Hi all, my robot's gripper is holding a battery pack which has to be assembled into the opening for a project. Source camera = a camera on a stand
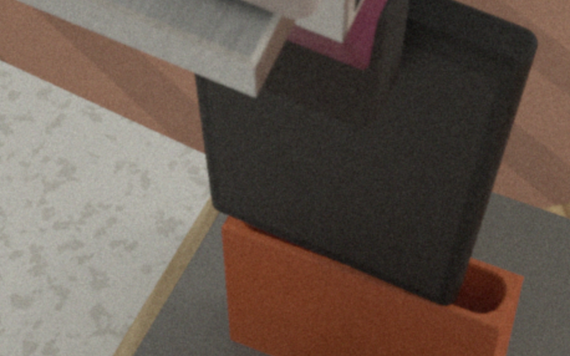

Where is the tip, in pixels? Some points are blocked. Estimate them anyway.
(334, 245)

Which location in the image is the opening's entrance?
(370, 250)

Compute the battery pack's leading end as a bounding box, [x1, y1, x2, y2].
[218, 191, 452, 300]

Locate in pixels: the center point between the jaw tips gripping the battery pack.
(344, 27)

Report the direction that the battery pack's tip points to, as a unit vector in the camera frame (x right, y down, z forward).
[0.02, 0.33, 0.94]

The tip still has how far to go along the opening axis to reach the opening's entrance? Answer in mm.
5 mm

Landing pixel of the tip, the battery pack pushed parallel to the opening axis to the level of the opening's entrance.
(333, 258)

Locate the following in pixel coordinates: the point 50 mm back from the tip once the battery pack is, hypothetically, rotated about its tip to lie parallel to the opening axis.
(339, 71)

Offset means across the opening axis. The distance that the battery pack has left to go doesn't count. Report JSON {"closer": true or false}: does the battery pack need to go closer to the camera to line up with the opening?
{"closer": false}

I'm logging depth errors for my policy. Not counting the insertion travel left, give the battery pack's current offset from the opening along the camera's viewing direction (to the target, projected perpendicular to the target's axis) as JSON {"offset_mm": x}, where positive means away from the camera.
{"offset_mm": -2}

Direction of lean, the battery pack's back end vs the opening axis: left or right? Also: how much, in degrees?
Right, 1°

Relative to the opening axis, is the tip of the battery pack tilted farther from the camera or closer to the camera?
Farther

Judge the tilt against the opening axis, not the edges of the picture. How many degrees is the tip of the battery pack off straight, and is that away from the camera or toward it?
14°, away from the camera

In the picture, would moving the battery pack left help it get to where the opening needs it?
No

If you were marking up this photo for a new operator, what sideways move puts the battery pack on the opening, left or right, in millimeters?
Right, 7 mm
